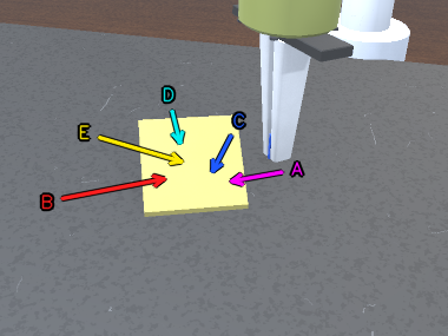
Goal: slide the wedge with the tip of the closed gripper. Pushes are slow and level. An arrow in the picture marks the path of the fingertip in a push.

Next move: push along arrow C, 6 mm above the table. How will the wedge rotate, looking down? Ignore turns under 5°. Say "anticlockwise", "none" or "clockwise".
clockwise
